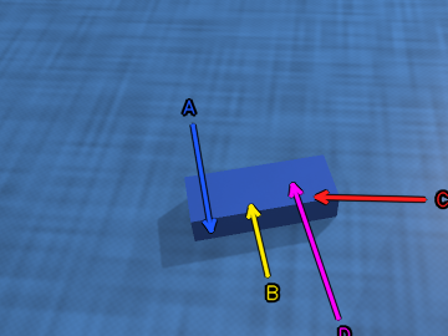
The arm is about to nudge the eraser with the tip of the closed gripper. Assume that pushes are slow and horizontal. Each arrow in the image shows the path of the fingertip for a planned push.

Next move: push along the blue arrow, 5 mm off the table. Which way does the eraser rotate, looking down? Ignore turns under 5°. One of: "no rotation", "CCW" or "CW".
CCW
